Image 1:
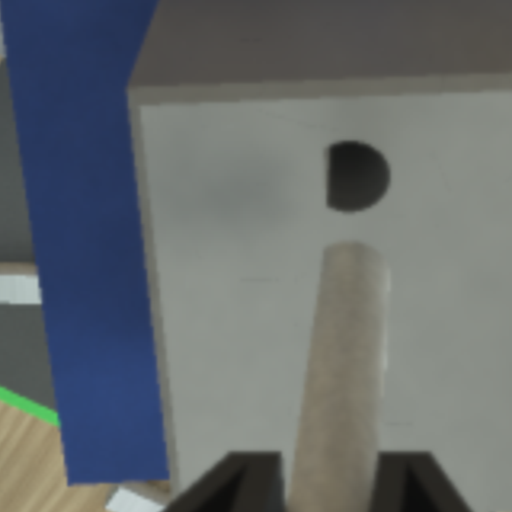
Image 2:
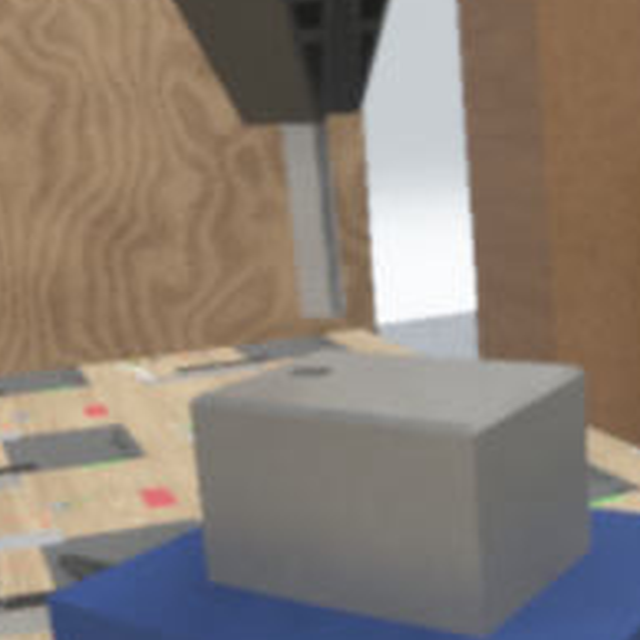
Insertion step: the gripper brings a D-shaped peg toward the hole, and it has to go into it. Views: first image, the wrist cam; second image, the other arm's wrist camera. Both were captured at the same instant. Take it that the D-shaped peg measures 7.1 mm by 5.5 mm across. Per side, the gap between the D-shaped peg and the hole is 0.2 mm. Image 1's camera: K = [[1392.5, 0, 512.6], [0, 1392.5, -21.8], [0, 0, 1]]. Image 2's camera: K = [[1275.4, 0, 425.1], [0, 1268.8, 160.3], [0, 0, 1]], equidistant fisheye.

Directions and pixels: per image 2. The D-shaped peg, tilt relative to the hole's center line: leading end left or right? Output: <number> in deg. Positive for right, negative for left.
2
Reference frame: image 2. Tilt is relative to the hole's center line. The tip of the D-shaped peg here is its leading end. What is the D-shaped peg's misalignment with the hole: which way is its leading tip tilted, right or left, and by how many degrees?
Right, 2 degrees
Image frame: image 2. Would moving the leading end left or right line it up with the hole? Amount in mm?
3.2 mm left
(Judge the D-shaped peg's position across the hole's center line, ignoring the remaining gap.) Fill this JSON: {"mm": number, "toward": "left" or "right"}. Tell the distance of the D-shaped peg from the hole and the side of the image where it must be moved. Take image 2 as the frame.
{"mm": 3.2, "toward": "left"}
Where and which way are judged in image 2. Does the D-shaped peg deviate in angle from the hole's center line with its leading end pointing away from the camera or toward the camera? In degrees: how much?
2° away
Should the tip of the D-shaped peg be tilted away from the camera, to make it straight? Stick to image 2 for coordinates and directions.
No
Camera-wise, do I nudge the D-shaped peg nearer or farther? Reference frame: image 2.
farther
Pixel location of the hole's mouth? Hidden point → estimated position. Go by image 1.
[349, 177]
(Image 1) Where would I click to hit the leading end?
[349, 274]
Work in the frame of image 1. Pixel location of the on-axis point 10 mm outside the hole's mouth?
[347, 235]
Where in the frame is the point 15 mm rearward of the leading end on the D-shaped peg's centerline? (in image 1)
[337, 385]
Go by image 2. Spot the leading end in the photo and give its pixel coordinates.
[323, 315]
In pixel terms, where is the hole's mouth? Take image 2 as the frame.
[308, 372]
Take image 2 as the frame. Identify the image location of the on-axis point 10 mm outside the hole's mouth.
[303, 312]
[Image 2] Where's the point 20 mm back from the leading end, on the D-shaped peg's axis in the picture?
[311, 193]
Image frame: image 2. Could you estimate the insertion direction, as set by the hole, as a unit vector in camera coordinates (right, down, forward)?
[0.06, 1.00, 0.07]
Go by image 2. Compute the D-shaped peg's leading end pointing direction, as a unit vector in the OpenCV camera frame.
[0.09, 0.99, 0.11]
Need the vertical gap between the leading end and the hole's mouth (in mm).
9.8
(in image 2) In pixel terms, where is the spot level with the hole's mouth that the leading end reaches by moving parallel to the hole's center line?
[328, 374]
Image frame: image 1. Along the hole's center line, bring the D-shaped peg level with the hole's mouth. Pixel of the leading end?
[351, 214]
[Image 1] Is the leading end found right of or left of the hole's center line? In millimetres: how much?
0.2 mm right
